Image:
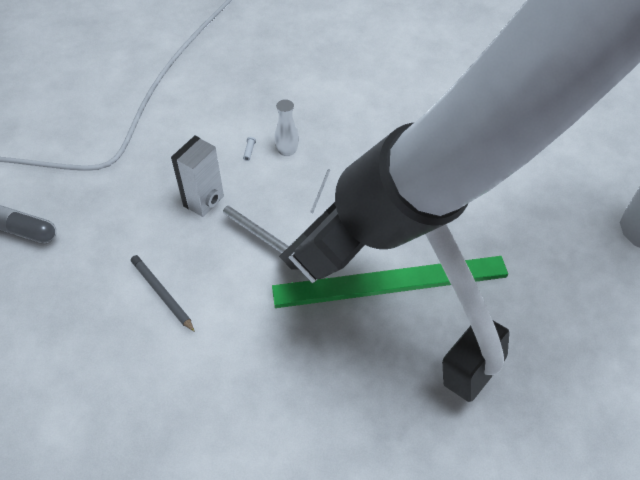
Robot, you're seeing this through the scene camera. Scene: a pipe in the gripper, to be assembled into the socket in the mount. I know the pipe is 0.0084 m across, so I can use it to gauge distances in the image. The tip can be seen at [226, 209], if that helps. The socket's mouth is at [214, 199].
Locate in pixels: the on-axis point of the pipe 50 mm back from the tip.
[269, 239]
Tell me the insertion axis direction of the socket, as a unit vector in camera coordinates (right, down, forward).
[-0.83, -0.46, 0.33]
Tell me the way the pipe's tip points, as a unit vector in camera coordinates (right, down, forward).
[-0.78, -0.51, 0.36]
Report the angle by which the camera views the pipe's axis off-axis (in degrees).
61°
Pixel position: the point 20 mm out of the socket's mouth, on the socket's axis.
[232, 209]
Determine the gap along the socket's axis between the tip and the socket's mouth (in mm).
15.5 mm
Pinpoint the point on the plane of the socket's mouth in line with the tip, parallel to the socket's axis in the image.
[212, 201]
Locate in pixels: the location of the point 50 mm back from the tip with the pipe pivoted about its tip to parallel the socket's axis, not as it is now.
[272, 235]
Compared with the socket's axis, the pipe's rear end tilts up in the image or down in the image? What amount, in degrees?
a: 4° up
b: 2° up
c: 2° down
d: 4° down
d
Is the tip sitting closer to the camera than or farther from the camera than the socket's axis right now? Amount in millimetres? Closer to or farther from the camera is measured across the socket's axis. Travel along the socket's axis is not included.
closer, 1.7 mm
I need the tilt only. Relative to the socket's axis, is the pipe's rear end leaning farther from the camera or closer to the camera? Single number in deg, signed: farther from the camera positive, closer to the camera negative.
-2
